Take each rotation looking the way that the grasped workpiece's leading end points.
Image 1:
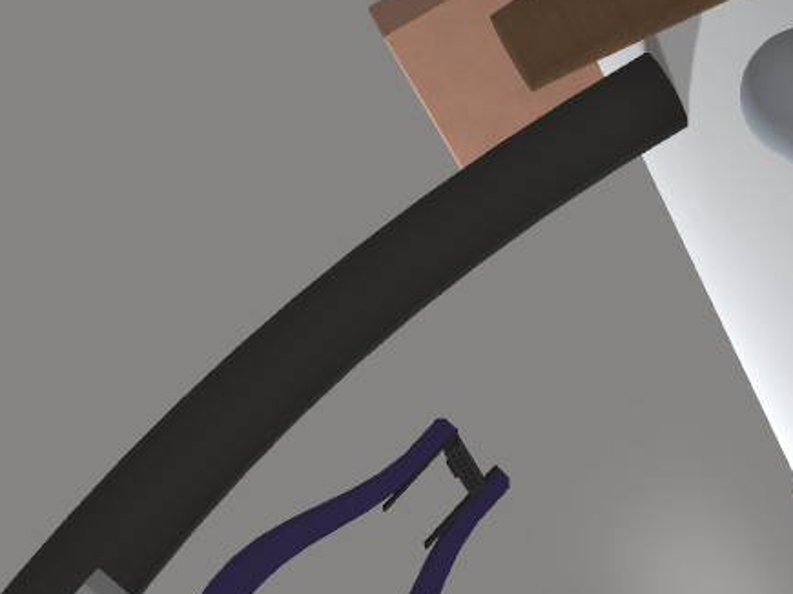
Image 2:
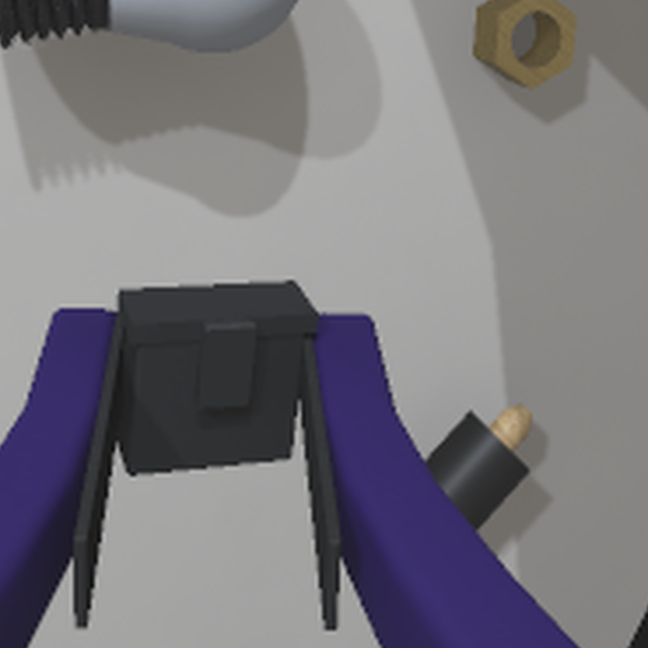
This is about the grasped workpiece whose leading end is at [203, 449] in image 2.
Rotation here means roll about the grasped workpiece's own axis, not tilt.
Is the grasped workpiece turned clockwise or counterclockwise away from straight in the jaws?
Counterclockwise

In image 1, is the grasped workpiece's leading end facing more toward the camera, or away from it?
Toward
